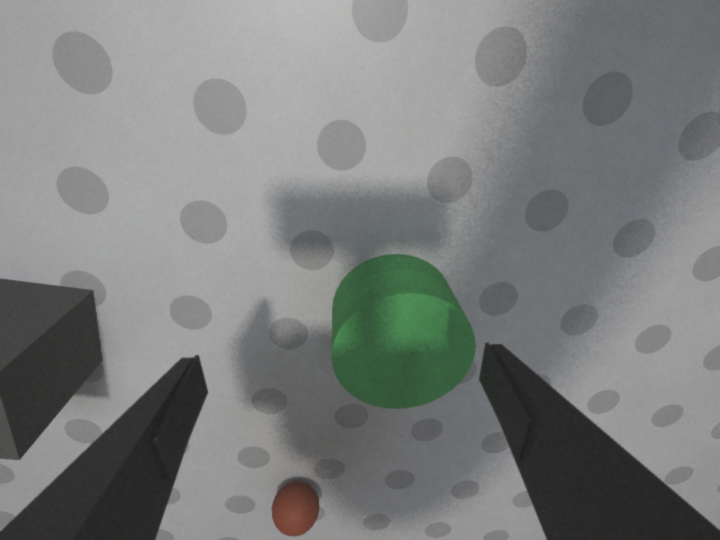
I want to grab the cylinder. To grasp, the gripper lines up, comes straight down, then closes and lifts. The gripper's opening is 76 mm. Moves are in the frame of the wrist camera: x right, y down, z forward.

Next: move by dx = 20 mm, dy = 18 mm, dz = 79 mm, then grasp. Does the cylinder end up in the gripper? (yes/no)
yes
